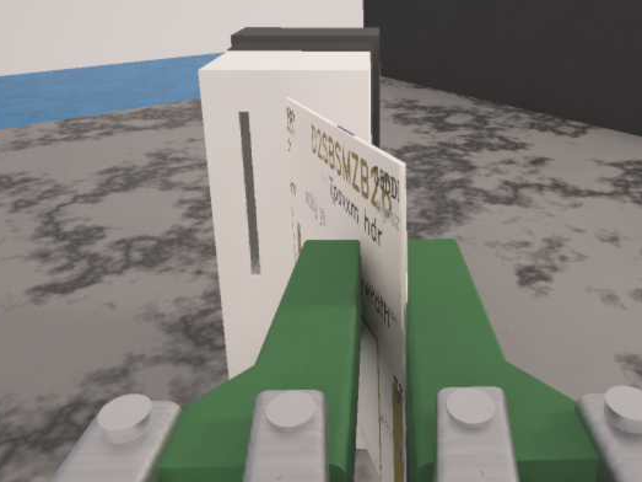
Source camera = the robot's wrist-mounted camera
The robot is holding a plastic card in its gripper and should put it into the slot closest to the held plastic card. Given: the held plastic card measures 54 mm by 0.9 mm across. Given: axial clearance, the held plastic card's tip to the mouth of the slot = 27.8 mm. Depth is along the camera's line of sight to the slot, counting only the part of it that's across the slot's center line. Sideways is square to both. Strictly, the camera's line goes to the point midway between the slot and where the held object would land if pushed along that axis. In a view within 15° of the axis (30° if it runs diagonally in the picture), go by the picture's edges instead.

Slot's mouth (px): (250, 197)
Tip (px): (292, 197)
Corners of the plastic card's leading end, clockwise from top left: (285, 102), (289, 102), (299, 286), (295, 287)
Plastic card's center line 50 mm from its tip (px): (339, 264)
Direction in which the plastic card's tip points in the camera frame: [-0.34, -0.18, 0.92]
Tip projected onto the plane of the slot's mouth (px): (305, 163)
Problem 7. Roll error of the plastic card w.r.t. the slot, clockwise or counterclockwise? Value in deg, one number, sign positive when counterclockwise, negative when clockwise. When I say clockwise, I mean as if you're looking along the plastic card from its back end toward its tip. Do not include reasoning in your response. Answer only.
0
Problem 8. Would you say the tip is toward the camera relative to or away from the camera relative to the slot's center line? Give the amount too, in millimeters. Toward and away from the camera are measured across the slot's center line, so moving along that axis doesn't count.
Toward, 18.1 mm
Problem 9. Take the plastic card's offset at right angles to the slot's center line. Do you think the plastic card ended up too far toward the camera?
Yes
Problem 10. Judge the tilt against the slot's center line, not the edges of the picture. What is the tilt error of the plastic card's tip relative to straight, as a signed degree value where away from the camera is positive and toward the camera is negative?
+15°
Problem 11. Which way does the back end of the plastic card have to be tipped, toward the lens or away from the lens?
Away from the lens
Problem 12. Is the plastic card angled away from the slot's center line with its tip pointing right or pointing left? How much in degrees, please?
Left, 13 deg
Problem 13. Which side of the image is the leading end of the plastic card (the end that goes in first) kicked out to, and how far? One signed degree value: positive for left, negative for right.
13°
